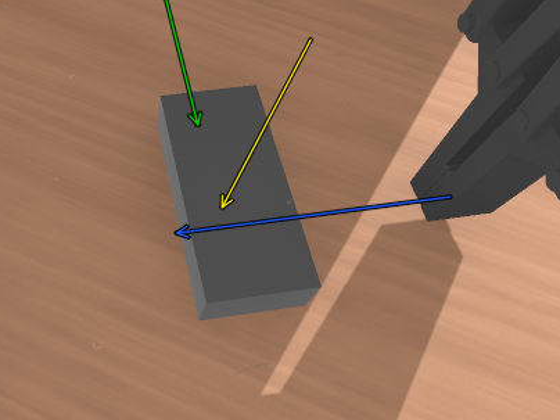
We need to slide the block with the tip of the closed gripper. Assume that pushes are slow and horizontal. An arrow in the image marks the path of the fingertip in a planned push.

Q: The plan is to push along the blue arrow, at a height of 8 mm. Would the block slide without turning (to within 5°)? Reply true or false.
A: false
